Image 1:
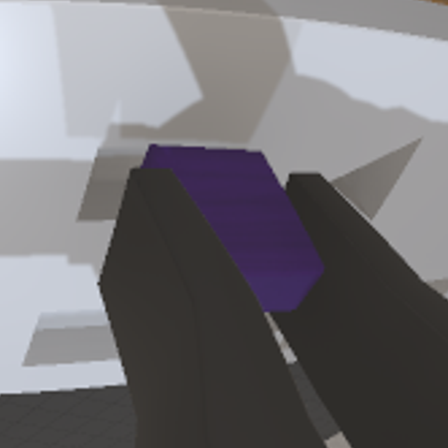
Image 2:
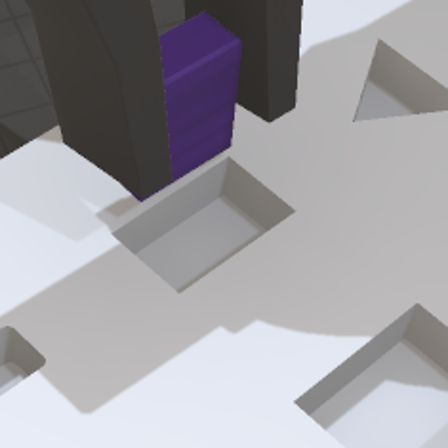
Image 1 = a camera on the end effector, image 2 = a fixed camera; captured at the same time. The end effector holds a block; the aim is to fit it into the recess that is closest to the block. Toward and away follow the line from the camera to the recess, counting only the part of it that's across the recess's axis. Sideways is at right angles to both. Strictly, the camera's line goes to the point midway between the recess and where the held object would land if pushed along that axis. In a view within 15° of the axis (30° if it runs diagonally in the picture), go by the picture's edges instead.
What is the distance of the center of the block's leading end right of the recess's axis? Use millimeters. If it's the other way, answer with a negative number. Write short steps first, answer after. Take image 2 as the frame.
Leading end at (169, 161), recess at (205, 222)
Gap along the axis ≈ 6.3 mm
Pushed straight in, it lands at (167, 186)
Its miss has a component of 41.4 px left
Scale that way ≈ 5.8 px/mm
Offset = 41.4 / 5.8 = 7.1 mm
Answer: -7.1
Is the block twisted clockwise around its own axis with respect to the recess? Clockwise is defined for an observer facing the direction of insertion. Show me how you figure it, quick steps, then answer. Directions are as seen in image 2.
Across its leading end, its midline runs from (126, 187) to (210, 135)
Matched to the recess, that would run from (127, 188) to (209, 134)
So it's rolled about 2° clockwise
Answer: Yes
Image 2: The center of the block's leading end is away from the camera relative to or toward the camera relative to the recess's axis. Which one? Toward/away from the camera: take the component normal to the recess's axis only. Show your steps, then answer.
Image 2: leading end at (169, 161), recess at (205, 222)
Image 1: leading end at (197, 166), recess at (162, 185)
Let g be the gap along the axis, d the offset away from image 2's camera, and s the offset to the right in image 2
s ≈ -7.1 mm
In image 2 it looks 9.4 mm out along the axis: 0.67 g + 0.75 d + 0.02 s = 9.4
In image 1 it looks 6.2 mm across the axis (right is positive): 0.99 d + 0.12 s = 6.2
Solving: g = 6.3 mm, d = 7.1 mm
Answer: Away
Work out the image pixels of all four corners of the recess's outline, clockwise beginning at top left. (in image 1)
(97, 147), (247, 147), (214, 216), (75, 221)
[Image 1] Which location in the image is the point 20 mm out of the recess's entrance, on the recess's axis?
(202, 279)
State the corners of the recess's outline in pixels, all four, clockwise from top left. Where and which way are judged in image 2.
(110, 233), (228, 156), (296, 211), (179, 293)
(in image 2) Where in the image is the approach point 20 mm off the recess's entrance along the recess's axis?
(215, 137)
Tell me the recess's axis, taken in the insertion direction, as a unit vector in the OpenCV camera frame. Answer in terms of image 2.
[-0.11, 0.53, 0.84]
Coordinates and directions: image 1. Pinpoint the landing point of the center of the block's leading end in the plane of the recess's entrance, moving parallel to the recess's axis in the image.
(182, 139)
